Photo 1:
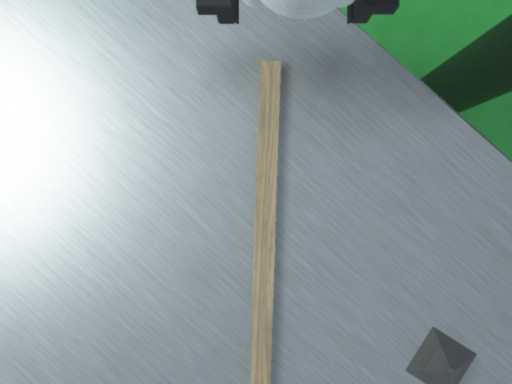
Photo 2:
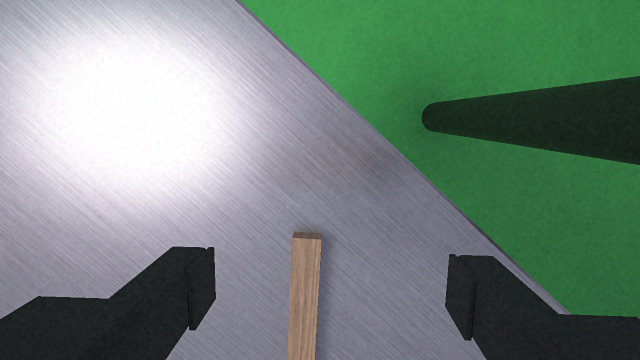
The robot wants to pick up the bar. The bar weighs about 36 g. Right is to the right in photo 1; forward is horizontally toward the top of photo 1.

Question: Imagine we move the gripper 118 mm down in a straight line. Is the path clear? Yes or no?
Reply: No
